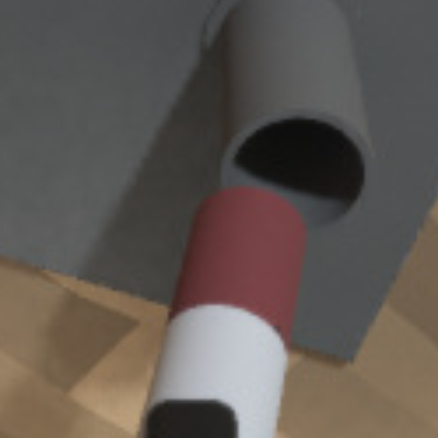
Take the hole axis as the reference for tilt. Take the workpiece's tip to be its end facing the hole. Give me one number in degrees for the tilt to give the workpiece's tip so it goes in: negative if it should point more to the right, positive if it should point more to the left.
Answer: +10°
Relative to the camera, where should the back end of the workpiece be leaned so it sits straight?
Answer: Toward the camera
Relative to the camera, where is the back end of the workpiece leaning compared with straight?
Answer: Away from the camera
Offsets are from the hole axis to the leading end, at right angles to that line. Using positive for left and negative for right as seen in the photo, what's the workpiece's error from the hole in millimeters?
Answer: +6 mm
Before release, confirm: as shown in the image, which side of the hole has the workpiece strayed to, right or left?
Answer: Left
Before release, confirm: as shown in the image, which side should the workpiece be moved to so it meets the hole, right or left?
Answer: Right
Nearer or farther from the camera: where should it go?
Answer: nearer
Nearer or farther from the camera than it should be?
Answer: farther
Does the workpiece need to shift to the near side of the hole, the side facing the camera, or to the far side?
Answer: near
